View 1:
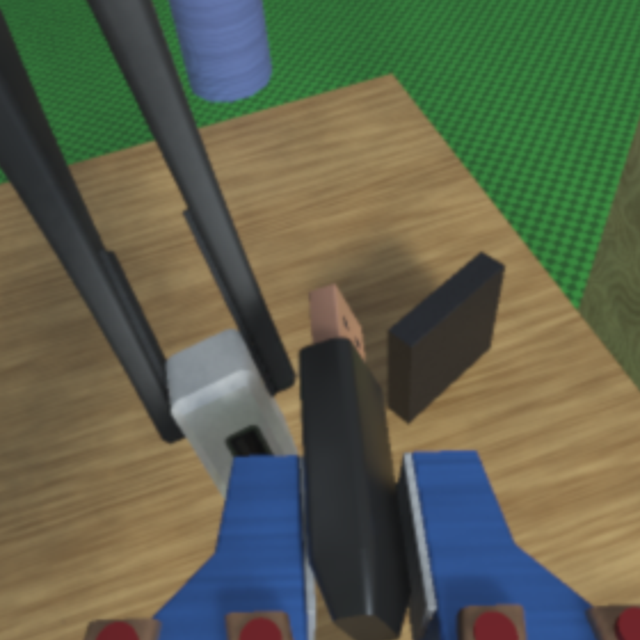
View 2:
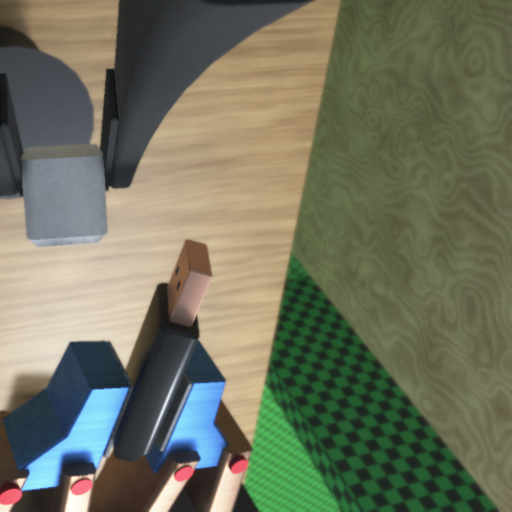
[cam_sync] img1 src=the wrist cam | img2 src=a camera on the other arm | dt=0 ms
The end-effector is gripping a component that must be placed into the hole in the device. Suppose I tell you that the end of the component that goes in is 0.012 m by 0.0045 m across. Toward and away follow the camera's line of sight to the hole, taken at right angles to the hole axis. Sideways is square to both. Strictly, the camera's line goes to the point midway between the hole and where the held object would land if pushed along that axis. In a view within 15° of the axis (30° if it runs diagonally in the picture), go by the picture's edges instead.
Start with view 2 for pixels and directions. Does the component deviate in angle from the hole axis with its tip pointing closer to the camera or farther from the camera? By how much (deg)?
Closer, 16°

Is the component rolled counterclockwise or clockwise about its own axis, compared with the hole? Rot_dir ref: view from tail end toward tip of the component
Counterclockwise

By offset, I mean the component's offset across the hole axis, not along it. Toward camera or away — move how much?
20 mm away from the camera.

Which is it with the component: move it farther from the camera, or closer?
Move it farther from the camera, 20 mm.

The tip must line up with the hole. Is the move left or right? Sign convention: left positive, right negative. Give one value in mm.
25

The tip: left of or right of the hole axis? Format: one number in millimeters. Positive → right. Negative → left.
25

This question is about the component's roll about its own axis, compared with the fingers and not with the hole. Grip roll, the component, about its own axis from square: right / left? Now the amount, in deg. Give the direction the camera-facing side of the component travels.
Left, 23°

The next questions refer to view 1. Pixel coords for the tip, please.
[335, 309]

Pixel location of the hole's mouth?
[255, 459]

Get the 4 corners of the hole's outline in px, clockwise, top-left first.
[228, 440], [253, 428], [280, 477], [256, 488]

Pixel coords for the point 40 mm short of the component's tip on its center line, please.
[359, 556]

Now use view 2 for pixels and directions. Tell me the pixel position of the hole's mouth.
[71, 228]

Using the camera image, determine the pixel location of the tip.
[198, 256]

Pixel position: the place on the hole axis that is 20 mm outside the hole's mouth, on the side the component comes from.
[77, 317]

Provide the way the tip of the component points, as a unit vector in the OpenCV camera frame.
[0.30, -0.86, -0.42]

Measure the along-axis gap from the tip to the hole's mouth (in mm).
2 mm

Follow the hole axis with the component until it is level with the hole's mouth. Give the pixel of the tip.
[198, 244]

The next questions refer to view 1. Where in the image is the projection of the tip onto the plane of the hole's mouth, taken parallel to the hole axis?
[331, 303]

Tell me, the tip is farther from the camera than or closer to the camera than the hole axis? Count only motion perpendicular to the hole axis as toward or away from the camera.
Closer

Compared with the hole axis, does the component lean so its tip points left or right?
Right

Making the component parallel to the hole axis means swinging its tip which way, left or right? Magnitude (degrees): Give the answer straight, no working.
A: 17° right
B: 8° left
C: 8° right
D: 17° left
D
